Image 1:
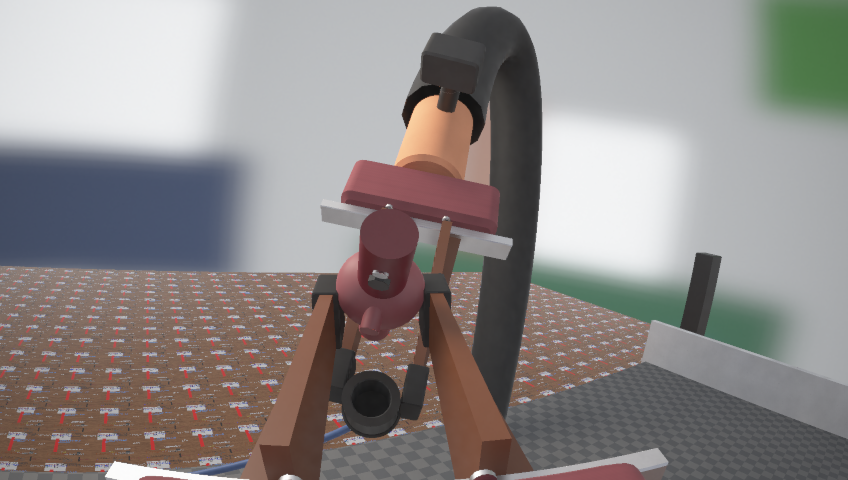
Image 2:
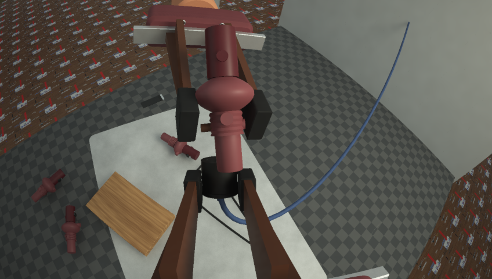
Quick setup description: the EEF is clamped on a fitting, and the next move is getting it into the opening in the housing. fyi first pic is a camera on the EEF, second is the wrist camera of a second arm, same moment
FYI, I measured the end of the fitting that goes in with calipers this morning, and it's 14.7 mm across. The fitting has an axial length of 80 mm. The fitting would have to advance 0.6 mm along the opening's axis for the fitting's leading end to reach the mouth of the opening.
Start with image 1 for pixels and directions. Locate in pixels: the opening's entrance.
(371, 398)
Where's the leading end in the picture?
(374, 326)
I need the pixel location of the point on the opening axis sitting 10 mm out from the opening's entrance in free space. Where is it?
(371, 392)
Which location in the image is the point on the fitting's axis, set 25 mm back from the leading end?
(377, 305)
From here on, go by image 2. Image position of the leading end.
(230, 169)
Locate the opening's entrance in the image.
(219, 159)
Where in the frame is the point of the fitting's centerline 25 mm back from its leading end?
(226, 125)
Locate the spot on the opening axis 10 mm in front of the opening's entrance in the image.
(218, 145)
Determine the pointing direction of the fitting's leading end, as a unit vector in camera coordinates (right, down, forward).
[0.07, 0.99, 0.10]
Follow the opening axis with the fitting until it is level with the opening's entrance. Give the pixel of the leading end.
(230, 170)
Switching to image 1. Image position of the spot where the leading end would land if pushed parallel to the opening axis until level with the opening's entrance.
(374, 326)
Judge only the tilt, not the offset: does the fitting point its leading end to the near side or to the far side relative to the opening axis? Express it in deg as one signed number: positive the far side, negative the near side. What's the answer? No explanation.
+2.7
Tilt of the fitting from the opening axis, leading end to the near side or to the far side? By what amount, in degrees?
2.7° to the far side
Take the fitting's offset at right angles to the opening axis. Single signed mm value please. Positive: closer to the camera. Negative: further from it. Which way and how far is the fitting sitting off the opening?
-33.4
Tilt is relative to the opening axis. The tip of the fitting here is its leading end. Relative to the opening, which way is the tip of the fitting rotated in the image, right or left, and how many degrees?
Left, 2.8 degrees
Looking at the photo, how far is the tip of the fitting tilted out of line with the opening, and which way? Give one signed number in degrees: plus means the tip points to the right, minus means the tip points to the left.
-2.8°
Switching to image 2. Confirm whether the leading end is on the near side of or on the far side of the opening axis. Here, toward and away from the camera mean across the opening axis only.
Near side
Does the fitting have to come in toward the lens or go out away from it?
out
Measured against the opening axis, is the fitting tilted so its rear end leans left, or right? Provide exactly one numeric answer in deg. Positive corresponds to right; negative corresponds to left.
-3.4
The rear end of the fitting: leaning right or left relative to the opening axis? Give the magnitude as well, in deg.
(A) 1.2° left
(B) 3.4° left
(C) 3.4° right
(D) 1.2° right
B
